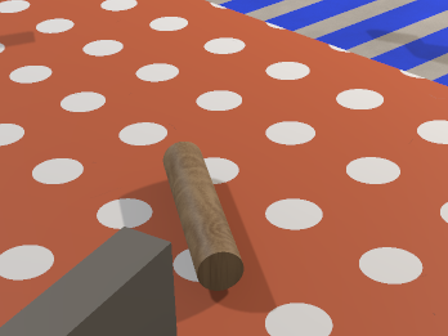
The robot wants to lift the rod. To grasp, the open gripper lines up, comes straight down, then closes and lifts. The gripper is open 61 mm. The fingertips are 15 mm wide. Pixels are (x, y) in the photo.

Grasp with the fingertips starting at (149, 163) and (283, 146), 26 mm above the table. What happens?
The fingers miss it, and close on air.
